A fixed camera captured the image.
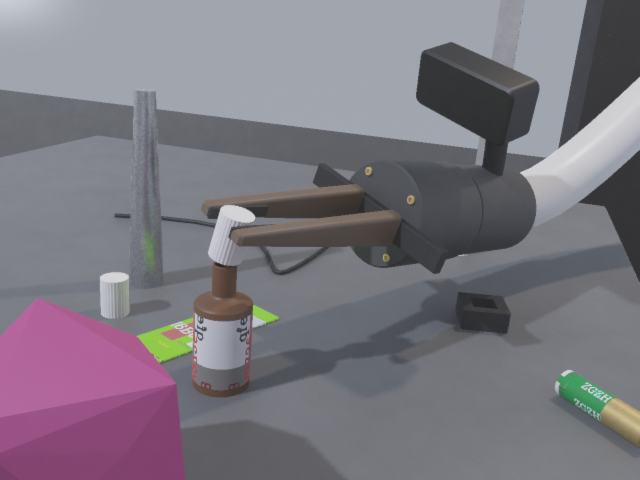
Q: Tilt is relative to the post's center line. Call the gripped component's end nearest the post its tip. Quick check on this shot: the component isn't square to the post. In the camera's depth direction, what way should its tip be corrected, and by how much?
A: Toward the camera, 8.5°
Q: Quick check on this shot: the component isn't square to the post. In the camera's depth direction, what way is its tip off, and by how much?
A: Away from the camera, 8.5°
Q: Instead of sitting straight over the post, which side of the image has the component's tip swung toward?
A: Left
